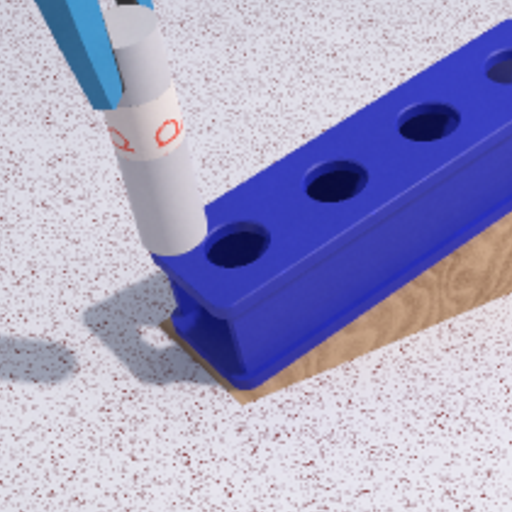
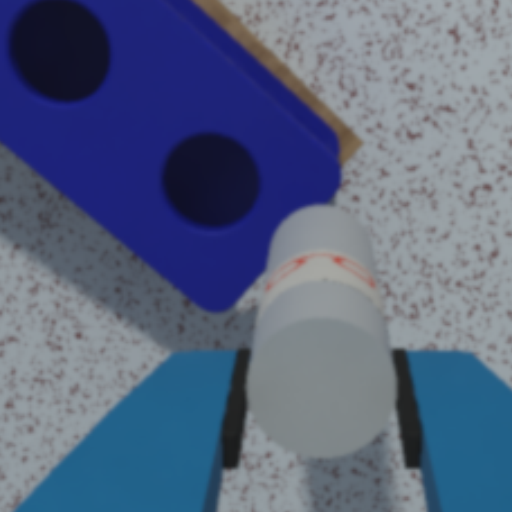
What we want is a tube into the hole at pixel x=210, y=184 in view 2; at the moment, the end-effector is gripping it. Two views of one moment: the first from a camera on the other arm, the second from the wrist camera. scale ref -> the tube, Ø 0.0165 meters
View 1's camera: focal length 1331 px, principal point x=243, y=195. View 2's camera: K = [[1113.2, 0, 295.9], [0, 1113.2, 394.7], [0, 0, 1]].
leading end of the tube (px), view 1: x=174, y=234
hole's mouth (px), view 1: x=235, y=243
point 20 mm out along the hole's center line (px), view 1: x=220, y=184
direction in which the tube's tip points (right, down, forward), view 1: [0.16, 0.75, 0.64]
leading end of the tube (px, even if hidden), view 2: x=321, y=255
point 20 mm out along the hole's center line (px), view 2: x=198, y=211
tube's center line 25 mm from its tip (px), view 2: x=321, y=299
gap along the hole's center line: 21 mm
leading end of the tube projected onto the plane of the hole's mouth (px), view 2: x=321, y=222
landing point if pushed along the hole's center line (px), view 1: x=193, y=296

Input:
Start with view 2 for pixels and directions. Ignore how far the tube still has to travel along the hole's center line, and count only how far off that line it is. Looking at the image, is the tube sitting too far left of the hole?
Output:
No

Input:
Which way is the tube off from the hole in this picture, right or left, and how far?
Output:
Right, 19 mm

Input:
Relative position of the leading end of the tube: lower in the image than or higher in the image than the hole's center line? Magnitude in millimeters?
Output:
lower, 7 mm

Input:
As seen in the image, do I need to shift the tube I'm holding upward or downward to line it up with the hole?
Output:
upward

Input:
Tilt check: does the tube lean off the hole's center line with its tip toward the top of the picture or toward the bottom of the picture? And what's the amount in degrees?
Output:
down, 1.6°

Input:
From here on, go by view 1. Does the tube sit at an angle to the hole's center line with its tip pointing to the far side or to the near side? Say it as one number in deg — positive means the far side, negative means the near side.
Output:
0.6

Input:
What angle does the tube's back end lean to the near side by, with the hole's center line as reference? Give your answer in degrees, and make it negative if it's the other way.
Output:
0.6
